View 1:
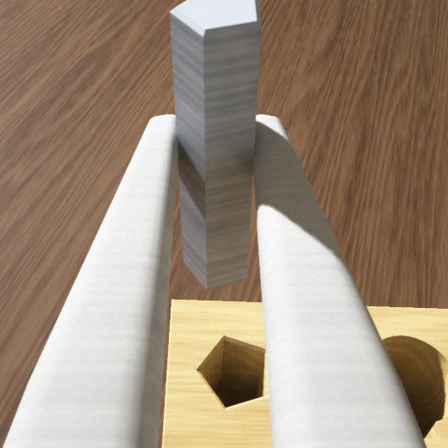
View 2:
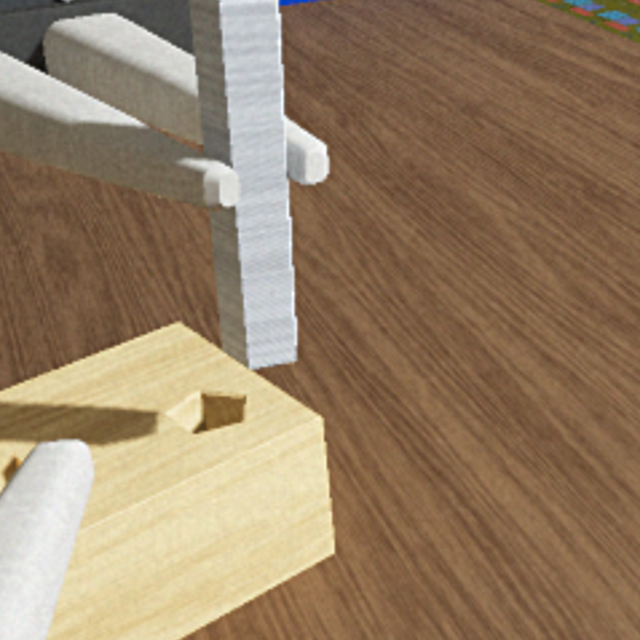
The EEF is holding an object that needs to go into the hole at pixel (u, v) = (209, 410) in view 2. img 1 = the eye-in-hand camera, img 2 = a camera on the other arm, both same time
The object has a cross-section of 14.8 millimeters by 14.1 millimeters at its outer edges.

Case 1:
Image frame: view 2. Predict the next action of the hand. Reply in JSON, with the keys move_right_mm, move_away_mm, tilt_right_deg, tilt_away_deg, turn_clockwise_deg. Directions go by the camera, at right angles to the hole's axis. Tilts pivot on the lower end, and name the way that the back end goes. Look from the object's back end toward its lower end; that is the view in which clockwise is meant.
{"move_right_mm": -12.3, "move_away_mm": 11.2, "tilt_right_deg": -3, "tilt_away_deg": -2, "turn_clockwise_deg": 0}

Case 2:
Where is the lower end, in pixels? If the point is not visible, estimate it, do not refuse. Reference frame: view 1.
[217, 264]

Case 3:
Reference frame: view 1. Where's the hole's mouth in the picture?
[236, 371]

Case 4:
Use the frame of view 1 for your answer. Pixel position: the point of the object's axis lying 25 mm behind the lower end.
[218, 187]

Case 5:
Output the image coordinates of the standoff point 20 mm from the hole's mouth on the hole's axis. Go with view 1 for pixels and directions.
[245, 322]

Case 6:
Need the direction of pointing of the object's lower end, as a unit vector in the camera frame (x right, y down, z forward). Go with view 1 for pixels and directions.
[0.00, 0.76, 0.65]

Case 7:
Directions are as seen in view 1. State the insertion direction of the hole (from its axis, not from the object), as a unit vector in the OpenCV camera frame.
[-0.06, 0.76, 0.64]

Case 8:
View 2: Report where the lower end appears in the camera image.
[263, 354]

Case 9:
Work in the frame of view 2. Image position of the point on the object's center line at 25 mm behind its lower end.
[254, 230]

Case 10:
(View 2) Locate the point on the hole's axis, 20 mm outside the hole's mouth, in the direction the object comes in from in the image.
[195, 325]

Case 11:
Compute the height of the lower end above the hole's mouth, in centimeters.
1.8 cm

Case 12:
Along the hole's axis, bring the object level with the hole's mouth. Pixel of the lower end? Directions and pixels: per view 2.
[273, 430]

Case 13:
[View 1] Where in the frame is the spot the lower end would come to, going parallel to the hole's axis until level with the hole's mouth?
[213, 309]
